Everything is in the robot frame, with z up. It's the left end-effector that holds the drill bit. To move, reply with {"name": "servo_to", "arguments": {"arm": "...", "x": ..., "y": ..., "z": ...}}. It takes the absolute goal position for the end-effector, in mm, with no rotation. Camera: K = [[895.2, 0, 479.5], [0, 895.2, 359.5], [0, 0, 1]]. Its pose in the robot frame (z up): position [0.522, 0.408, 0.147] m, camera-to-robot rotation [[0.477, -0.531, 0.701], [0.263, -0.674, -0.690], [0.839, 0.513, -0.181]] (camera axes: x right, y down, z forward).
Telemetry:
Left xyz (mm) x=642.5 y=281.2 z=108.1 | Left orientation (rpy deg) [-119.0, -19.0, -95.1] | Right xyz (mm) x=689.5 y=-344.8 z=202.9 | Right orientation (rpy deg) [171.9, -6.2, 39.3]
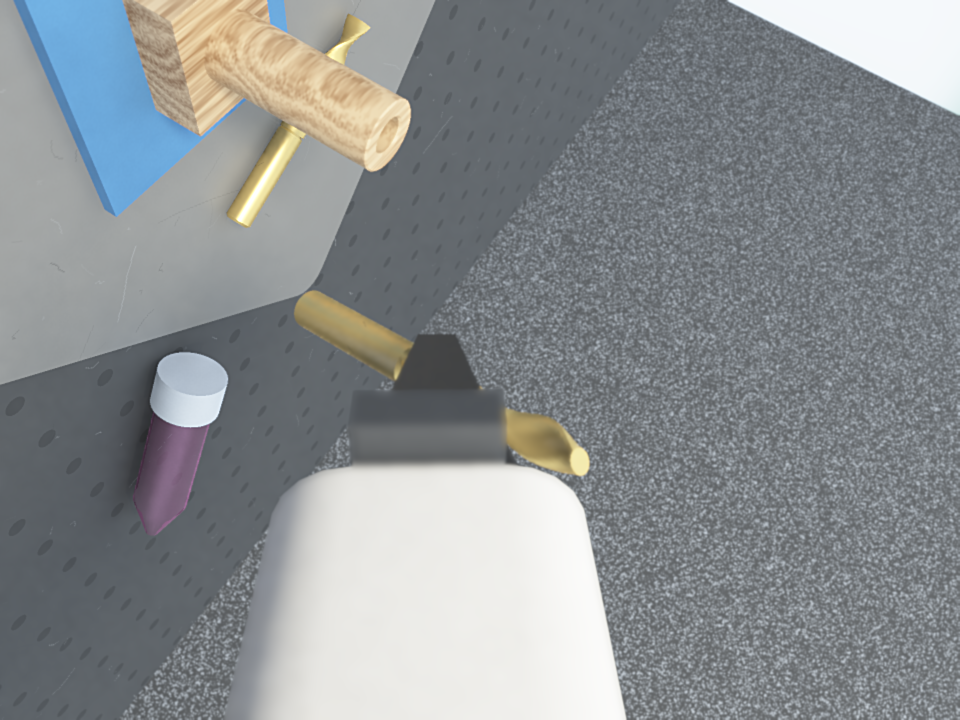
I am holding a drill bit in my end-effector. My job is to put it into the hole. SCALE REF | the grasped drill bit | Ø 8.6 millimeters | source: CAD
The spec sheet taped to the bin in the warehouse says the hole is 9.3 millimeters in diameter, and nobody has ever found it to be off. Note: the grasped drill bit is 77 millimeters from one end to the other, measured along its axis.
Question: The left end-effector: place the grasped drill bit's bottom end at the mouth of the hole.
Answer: {"name": "servo_to", "arguments": {"arm": "left", "x": 678.0, "y": 306.7, "z": 100.3}}
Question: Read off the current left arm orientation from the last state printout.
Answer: [-119.0, -19.0, -95.1]
